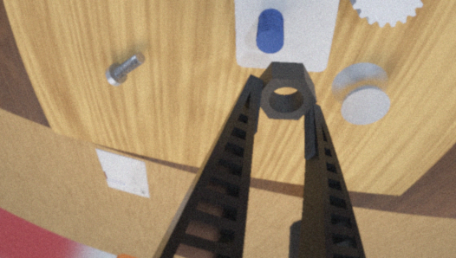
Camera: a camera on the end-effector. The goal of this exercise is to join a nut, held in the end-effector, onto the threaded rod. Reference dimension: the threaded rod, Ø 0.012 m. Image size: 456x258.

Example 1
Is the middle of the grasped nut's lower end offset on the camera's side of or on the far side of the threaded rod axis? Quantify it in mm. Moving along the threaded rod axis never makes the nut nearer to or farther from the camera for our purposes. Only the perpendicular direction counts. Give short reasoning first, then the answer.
Leading end at (285, 82), threaded rod at (269, 42)
Gap along the axis ≈ 17.7 mm
Pushed straight on, it lands at (284, 55)
Its miss has a component of 11.7 px away from the camera
Scale that way ≈ 1.97 px/mm
Offset = 11.7 / 1.97 = 5.9 mm
=> Far side, 5.9 mm
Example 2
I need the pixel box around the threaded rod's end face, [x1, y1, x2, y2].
[256, 31, 283, 54]
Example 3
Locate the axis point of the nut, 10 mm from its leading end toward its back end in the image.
(286, 100)
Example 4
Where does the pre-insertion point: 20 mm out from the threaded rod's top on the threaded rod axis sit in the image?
(268, 73)
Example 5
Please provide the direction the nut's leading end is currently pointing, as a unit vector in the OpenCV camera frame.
[0.08, -0.68, 0.73]
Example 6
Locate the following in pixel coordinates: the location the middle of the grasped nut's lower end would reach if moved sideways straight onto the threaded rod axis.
(268, 69)
